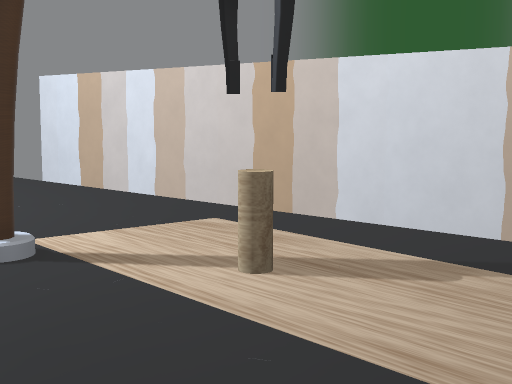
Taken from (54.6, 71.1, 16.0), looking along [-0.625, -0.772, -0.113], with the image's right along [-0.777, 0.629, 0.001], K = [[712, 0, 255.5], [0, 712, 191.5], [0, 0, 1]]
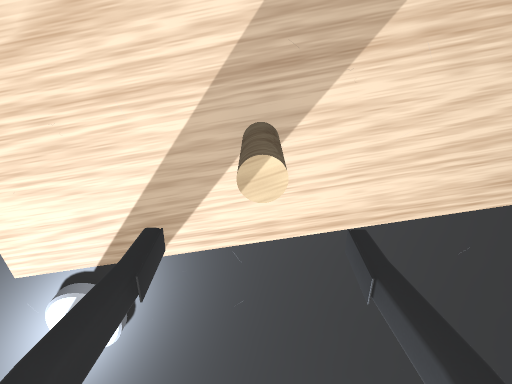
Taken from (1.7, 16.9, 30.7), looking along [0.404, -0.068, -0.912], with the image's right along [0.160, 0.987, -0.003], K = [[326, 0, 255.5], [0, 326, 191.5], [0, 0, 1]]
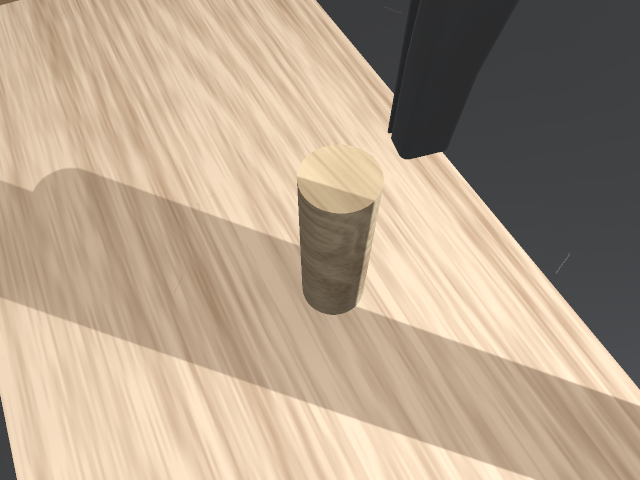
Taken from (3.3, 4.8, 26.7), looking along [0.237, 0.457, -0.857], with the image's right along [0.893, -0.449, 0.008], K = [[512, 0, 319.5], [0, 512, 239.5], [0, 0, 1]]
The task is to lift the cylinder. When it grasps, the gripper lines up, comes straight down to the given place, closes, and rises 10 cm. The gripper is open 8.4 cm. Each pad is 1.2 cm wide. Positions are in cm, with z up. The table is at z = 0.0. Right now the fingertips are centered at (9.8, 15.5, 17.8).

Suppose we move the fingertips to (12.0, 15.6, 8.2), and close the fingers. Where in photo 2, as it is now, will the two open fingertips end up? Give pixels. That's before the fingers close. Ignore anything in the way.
(207, 194) and (317, 195)

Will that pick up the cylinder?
No.

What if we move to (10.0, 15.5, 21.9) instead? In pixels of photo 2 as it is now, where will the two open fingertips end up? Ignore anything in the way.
(136, 307) and (375, 309)

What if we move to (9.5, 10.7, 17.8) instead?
(63, 249) and (242, 250)

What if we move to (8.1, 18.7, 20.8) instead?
(218, 232) and (457, 234)

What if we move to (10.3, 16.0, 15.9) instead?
(185, 226) and (346, 227)

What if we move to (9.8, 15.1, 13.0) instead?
(178, 196) and (319, 197)

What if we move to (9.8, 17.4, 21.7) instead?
(187, 291) and (428, 293)

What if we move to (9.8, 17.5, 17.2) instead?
(208, 226) and (384, 227)

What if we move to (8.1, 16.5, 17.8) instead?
(176, 204) and (368, 205)
